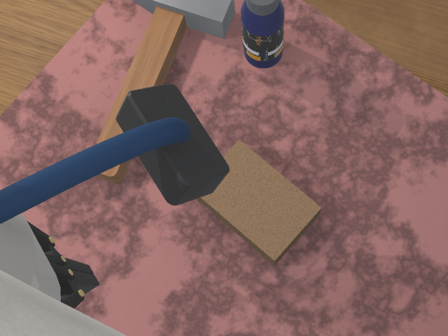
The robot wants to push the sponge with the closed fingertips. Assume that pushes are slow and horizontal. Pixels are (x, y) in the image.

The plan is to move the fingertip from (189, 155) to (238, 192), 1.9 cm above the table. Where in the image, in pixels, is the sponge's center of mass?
(256, 202)

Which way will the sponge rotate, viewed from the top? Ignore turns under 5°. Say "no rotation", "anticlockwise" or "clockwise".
no rotation
